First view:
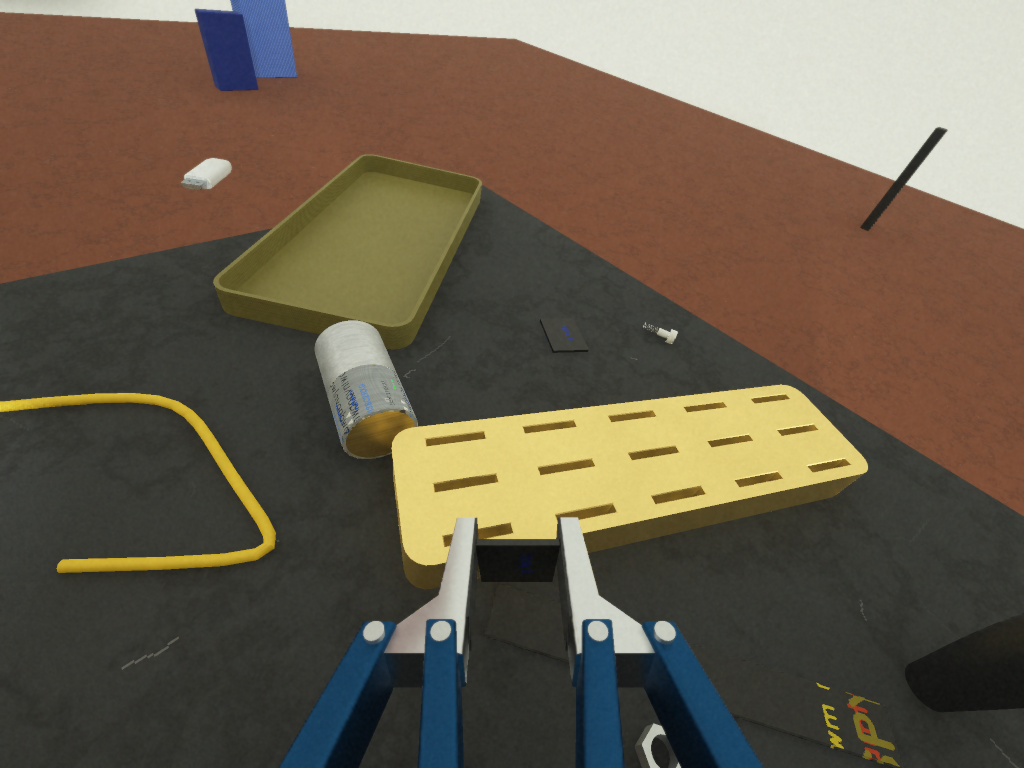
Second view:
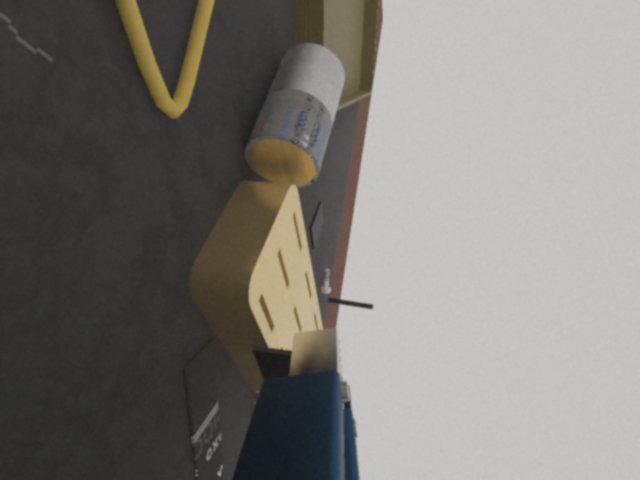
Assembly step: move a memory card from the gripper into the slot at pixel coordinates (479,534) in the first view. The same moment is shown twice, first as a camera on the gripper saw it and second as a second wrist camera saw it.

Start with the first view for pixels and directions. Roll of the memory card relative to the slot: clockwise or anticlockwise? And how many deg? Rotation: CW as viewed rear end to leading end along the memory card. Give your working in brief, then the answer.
Across its leading end, its midline runs from (481, 578) to (552, 578)
Matched to the slot, that would run from (482, 588) to (550, 568)
So it's rolled about 16° clockwise
Final answer: clockwise, 16°

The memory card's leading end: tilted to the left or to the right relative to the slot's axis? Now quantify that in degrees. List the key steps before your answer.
Leading end at (516, 578)
30 mm back along its center line: (517, 544)
If it were straight, that would be at (534, 539)
The difference has a component of 14.4 px to the left
At about 3.49 px/mm, that's 14.4 / 3.49 = 4.1 mm
Its rear end leans asin(4.1 / 30) = 8° that way, so its leading end points to the right
Final answer: right, 8°

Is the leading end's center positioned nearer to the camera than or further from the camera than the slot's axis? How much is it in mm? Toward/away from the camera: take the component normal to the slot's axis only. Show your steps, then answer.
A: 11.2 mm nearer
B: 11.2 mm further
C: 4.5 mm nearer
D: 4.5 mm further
The first view: leading end at (516, 578), slot at (479, 534)
The second view: leading end at (261, 369), slot at (267, 313)
Let g be the gap along the axis, d the offset away from the first view's camera, and s the offset to the right in the first view
s ≈ 17.5 mm
In the first view it looks -11.0 mm out along the axis: 0.44 g + 0.89 d - 0.11 s = -11.0
In the second view it looks 1.7 mm out along the axis: 0.94 g + 0.28 d + 0.17 s = 1.7
Solving: g = 2.0 mm, d = -11.2 mm
Final answer: A

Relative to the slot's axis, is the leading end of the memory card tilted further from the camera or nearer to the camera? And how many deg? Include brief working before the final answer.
If it were straight, the memory card would be seen about 23° from end-on
It's seen about 17° from end-on
Its rear end leans 23 - 17 = 6° nearer to the camera, so its leading end points further from the camera
Final answer: further, 6°

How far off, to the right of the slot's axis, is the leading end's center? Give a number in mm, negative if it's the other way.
+17.5
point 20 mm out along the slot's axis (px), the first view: (485, 507)
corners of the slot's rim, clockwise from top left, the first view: (443, 536), (510, 523), (513, 532), (445, 546)
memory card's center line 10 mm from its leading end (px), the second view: (285, 373)
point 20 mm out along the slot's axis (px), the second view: (316, 322)
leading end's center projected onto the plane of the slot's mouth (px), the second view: (256, 368)
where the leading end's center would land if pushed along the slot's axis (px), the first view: (515, 581)
